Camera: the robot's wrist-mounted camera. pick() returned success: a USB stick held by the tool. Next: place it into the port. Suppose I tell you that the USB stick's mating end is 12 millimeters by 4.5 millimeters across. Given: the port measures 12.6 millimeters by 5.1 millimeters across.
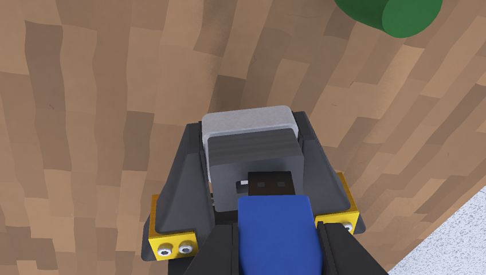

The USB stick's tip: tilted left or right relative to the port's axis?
Right

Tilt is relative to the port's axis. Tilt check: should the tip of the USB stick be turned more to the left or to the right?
left
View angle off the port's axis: 45 degrees
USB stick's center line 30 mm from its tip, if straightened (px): (292,273)

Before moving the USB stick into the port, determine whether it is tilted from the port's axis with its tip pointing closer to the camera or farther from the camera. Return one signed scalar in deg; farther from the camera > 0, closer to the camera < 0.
5
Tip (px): (269,177)

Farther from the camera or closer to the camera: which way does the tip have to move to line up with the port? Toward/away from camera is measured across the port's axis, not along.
Farther

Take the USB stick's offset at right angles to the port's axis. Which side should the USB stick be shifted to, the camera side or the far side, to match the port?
The far side, 2.9 mm.
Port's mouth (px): (257,185)
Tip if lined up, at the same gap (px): (258,187)

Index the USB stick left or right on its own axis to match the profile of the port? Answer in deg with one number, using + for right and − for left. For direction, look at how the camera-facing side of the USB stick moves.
-3

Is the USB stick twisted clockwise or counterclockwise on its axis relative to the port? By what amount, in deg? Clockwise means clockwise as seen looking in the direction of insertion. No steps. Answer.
Clockwise, 3 degrees
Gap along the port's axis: 0.8 mm
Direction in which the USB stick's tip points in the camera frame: [-0.02, -0.55, 0.84]

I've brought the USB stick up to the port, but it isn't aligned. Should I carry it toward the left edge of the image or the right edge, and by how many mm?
The left edge, 3.6 mm

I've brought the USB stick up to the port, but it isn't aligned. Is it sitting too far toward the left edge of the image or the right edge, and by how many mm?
The right edge, 3.6 mm
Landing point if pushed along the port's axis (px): (268,175)
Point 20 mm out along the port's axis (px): (269,242)
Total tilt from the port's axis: 7 degrees
